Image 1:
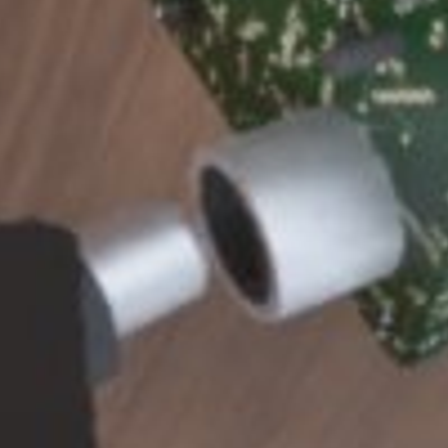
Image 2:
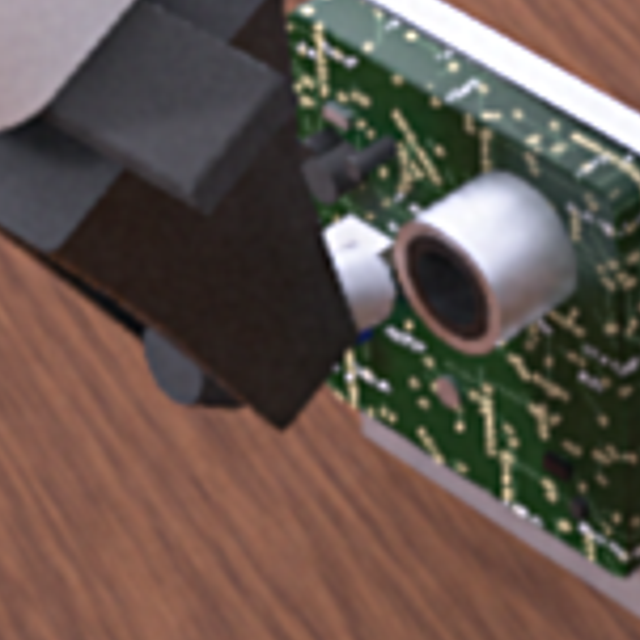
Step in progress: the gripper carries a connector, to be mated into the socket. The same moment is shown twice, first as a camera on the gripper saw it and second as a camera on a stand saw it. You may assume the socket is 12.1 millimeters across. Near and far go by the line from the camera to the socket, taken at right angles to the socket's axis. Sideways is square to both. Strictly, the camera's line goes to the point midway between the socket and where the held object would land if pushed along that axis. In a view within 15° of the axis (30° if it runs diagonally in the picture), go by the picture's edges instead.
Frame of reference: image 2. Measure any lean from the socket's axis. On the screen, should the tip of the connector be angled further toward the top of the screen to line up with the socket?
Yes
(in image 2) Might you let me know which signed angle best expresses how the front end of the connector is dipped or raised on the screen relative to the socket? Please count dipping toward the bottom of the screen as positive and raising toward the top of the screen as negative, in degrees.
+9°
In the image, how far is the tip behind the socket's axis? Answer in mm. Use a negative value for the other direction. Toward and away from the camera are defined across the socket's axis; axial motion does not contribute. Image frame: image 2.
2.6
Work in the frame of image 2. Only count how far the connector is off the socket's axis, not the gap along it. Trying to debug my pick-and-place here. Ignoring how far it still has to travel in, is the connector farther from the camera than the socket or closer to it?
Farther
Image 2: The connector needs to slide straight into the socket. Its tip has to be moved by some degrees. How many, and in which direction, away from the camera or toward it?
6 degrees, toward the camera.
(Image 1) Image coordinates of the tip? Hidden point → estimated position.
[184, 240]
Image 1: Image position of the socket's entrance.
[233, 236]
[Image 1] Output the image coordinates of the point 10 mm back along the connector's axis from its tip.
[102, 281]
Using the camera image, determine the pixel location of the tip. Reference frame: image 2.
[374, 278]
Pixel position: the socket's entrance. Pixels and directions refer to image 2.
[447, 287]
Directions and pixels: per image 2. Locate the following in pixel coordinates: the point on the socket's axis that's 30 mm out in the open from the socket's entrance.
[286, 394]
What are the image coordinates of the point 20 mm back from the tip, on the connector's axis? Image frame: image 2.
[262, 325]
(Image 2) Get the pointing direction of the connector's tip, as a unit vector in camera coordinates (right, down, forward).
[0.69, -0.30, 0.66]
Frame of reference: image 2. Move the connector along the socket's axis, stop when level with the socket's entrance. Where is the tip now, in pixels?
[412, 253]
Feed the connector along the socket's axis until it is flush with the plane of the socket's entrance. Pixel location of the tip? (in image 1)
[248, 217]
